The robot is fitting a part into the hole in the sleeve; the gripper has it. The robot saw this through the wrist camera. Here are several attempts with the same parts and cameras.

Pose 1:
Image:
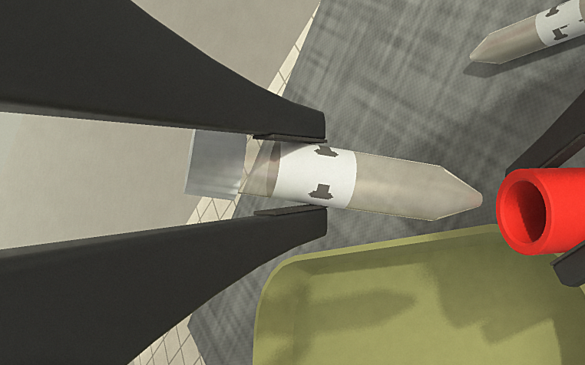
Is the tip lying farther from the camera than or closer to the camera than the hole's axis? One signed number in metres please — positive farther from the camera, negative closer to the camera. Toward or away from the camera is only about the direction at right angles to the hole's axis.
0.002
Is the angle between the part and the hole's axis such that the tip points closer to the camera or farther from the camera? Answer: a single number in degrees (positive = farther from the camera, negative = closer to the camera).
-5
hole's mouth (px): (521, 211)

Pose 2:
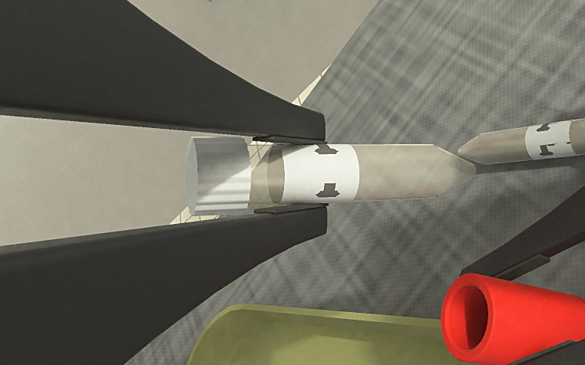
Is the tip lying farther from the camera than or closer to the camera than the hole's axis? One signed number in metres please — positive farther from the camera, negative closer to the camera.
0.001
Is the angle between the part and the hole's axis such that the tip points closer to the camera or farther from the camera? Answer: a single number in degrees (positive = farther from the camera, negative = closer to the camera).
0
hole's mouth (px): (465, 316)

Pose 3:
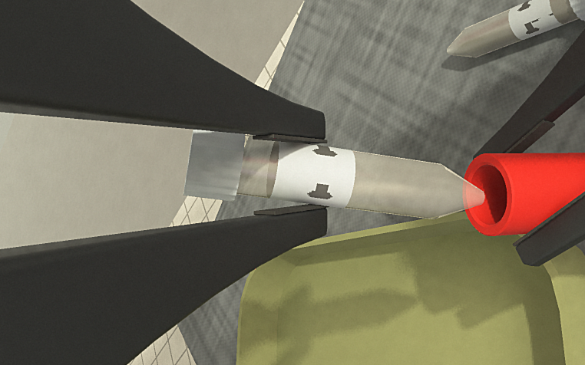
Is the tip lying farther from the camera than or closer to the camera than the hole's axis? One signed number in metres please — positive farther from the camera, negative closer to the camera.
-0.007
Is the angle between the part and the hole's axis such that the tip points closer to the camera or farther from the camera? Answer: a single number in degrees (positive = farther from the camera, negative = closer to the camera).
-7
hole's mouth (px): (485, 194)

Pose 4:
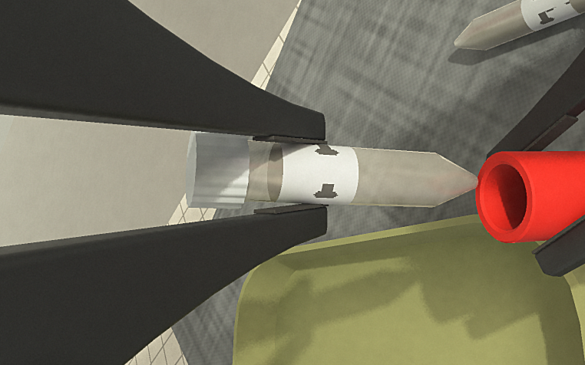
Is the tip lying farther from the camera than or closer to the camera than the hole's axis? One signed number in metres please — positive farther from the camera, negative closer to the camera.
0.009
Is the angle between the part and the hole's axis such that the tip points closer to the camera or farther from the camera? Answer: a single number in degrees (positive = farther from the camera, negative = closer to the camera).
-1
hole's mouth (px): (501, 197)

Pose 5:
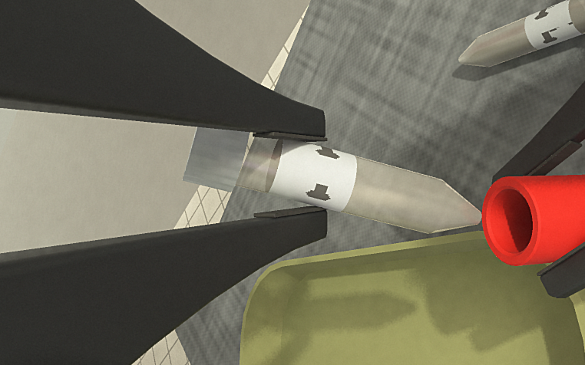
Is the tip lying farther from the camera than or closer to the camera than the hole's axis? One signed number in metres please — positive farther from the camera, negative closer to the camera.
0.003
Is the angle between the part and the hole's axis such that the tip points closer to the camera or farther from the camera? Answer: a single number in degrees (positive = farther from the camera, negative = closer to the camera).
-5
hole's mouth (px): (508, 221)

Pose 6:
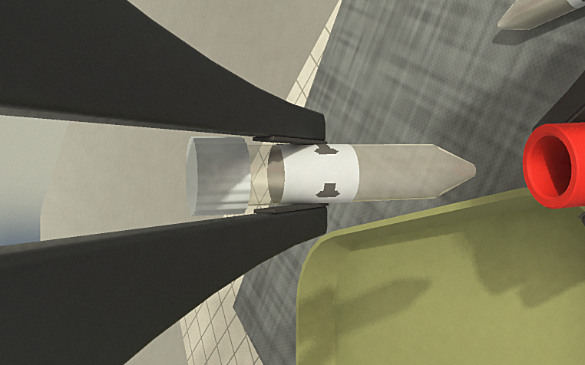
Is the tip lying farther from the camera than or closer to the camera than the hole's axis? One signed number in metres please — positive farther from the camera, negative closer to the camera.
0.005
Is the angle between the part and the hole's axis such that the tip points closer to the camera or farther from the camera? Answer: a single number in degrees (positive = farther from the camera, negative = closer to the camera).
5
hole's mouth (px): (547, 166)

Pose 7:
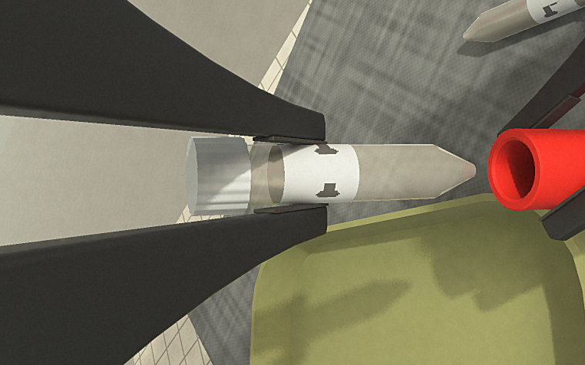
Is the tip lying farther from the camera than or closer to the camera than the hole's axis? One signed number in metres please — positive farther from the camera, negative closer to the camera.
0.000
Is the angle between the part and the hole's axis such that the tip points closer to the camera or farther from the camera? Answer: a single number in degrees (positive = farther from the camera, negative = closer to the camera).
0
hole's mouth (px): (512, 169)

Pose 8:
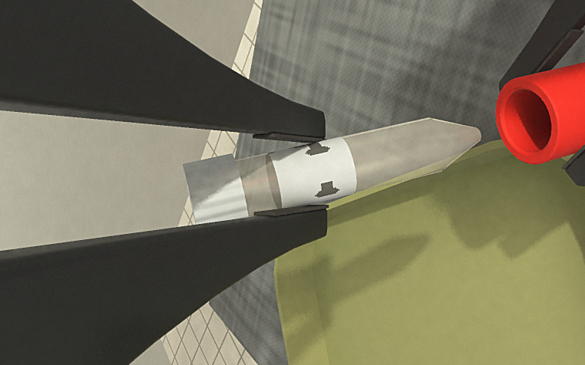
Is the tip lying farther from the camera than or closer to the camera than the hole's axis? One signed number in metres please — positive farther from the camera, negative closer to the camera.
0.006
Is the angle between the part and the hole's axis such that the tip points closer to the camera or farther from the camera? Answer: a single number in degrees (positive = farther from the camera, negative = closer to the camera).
-7
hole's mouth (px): (524, 121)
